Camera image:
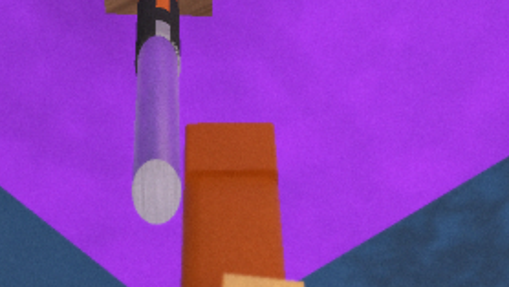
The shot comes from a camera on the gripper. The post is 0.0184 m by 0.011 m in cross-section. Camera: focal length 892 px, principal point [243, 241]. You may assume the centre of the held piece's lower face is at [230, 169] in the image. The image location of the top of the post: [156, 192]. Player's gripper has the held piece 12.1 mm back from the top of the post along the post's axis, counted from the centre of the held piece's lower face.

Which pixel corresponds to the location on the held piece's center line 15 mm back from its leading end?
[231, 221]
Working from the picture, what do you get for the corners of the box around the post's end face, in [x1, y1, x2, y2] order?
[132, 159, 181, 223]
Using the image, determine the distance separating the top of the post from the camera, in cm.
20.1 cm
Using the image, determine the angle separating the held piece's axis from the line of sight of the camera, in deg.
42°
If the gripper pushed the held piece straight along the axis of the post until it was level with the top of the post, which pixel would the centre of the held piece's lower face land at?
[226, 135]
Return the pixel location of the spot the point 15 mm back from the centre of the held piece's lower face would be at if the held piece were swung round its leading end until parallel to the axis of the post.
[234, 215]
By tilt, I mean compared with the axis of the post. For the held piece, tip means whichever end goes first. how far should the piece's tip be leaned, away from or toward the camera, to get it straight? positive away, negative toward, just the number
+6°
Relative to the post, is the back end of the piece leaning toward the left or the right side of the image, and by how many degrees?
Toward the left side, 2 degrees
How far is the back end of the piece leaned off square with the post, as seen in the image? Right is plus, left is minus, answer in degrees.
-2°
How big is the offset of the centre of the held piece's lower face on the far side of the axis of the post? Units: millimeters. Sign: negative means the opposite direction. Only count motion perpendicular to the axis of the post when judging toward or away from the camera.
-14.8
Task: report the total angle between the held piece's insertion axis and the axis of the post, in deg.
6°
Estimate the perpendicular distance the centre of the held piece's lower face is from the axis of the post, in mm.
21.6 mm
